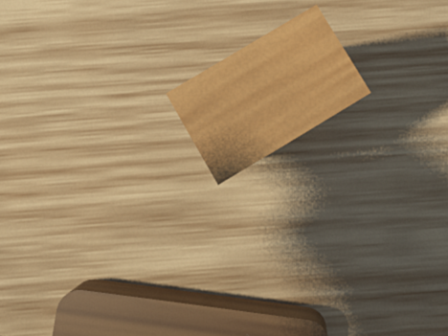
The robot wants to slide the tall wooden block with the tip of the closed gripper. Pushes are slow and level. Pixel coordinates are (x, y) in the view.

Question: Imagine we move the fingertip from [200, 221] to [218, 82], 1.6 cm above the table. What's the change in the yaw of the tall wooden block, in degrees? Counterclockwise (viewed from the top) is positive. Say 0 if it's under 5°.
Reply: -30
